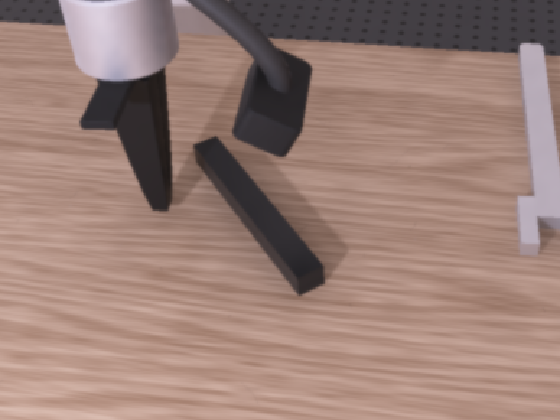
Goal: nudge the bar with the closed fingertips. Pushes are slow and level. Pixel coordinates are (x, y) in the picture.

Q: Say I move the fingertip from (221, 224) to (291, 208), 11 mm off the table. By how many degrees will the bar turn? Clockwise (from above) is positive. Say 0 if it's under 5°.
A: -24
